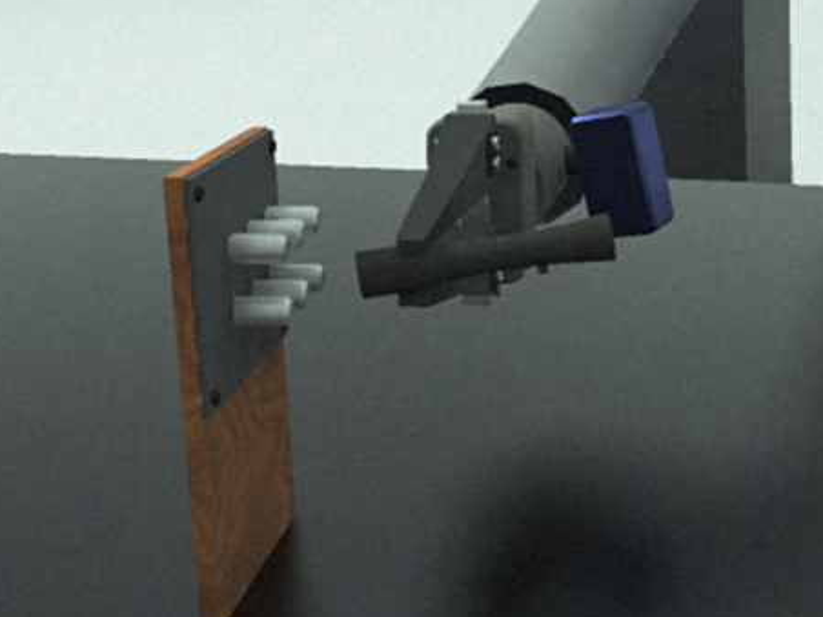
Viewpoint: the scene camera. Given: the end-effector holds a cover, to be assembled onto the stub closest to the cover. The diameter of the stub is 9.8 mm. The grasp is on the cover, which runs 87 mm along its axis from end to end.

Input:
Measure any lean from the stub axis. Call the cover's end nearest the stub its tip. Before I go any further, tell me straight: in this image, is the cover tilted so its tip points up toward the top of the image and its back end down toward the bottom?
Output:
No
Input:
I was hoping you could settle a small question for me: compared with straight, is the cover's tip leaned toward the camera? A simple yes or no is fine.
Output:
Yes
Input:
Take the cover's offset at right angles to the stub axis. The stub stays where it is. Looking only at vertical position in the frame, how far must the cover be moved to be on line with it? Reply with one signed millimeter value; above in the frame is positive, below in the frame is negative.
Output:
-1.0 mm
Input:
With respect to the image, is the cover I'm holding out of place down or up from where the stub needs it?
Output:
up
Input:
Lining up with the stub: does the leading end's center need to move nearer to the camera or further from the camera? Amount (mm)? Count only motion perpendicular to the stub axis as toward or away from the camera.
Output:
Unclear from this view: probably between 4.0 mm nearer and 8.0 mm further. A closer look or another angle would help.
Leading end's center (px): (359, 275)
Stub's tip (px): (323, 278)
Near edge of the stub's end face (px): (320, 278)
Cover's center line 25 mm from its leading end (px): (429, 264)
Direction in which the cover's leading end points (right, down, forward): [-0.97, 0.16, 0.18]
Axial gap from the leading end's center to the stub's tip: 13.0 mm
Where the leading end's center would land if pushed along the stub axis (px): (323, 275)
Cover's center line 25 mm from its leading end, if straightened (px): (429, 275)
